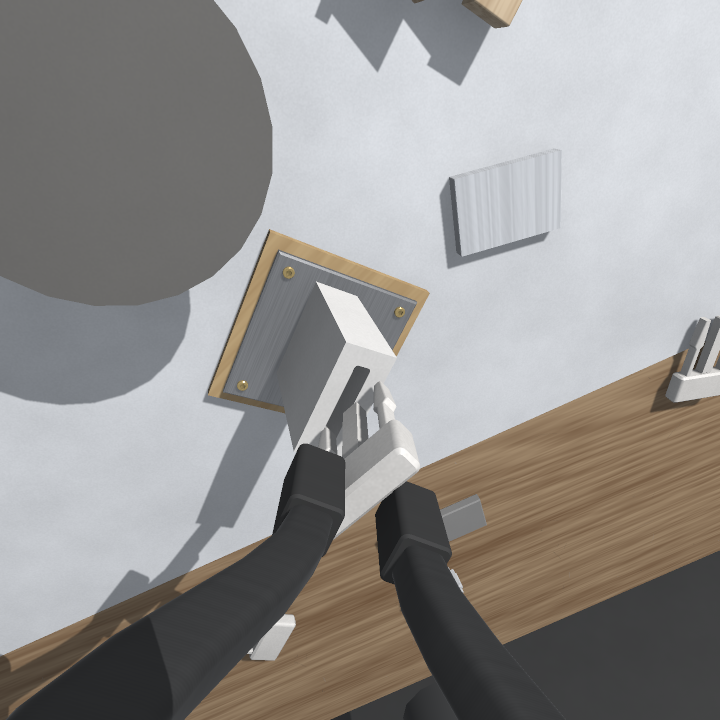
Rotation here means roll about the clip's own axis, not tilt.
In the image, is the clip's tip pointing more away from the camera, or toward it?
away
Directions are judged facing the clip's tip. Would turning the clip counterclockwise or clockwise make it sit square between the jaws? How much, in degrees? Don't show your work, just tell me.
clockwise, 23°
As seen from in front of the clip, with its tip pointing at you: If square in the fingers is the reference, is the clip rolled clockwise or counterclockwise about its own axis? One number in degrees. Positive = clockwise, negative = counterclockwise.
-23
